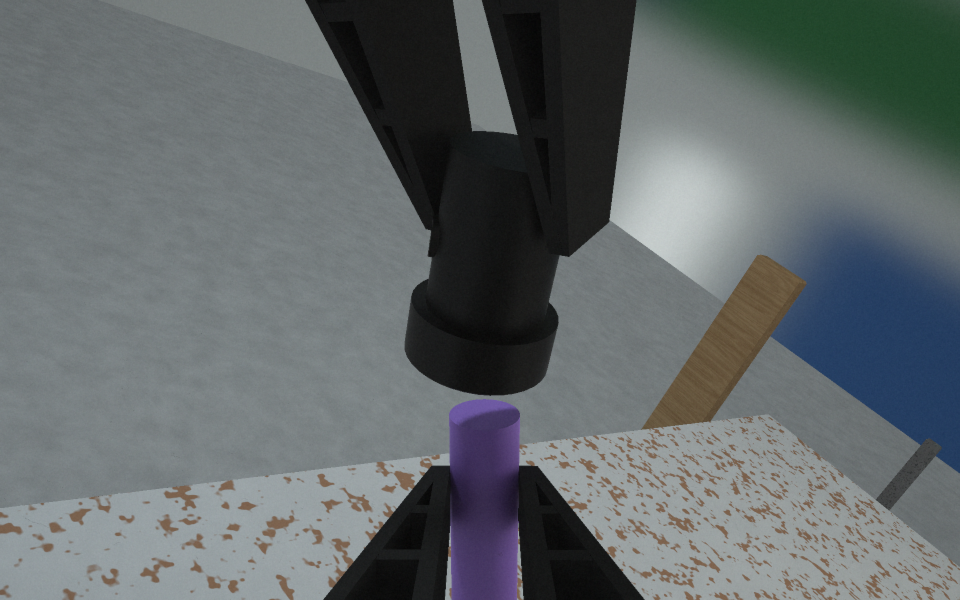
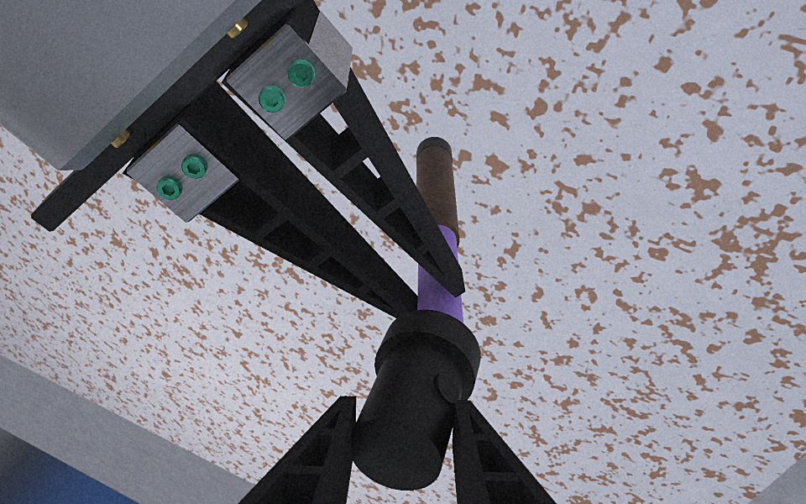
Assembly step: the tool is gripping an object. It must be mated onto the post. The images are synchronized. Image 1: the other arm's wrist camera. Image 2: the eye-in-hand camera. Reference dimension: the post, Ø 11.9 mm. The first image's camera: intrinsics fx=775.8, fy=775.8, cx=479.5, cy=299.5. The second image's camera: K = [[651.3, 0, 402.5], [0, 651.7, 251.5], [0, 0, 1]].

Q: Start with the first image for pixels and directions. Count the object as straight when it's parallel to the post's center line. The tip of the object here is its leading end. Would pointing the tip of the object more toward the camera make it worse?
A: No
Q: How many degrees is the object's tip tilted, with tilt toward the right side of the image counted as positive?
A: -10°
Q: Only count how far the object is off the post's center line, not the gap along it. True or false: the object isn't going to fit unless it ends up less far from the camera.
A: False
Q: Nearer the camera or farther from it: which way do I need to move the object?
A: Farther from it.
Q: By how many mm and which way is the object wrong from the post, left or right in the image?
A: 1.4 mm left
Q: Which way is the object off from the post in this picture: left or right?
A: left
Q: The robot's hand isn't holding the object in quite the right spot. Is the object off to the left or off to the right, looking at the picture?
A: It's off to the left.
